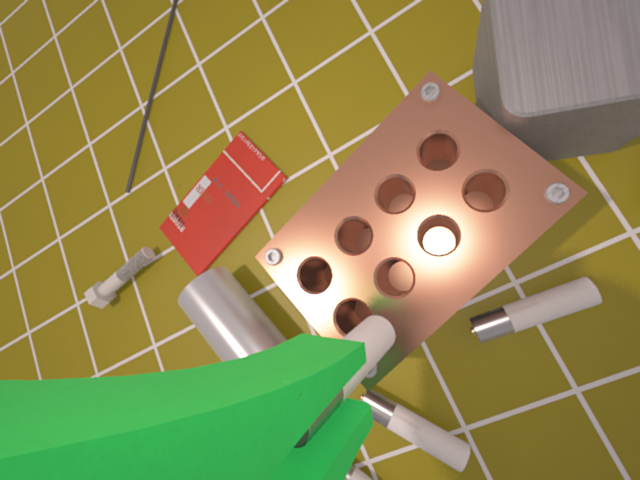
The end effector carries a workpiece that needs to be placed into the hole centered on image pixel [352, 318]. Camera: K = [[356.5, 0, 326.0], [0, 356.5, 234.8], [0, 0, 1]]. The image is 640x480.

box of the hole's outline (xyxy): [335, 300, 369, 336]
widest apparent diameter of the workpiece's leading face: 36 px
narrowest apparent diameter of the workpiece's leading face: 29 px
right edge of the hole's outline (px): (369, 319)
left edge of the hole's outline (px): (334, 317)
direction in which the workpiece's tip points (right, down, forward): [0.52, -0.16, 0.84]
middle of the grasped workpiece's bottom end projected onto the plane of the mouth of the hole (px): (383, 327)
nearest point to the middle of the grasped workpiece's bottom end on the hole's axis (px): (345, 322)
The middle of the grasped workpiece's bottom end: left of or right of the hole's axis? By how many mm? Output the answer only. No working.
right, 10.2 mm
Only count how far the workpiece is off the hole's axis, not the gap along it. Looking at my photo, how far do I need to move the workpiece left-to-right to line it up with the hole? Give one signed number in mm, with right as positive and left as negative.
-10.2 mm
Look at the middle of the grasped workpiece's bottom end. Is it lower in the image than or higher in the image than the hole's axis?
lower
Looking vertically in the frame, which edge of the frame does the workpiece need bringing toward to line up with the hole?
The top edge
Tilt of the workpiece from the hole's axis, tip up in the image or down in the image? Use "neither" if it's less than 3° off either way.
up
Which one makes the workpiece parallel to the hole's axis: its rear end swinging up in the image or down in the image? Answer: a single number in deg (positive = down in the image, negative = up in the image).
-14
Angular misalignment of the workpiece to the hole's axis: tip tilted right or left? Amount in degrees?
right, 14°
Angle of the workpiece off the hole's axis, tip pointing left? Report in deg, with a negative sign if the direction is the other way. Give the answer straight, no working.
-14
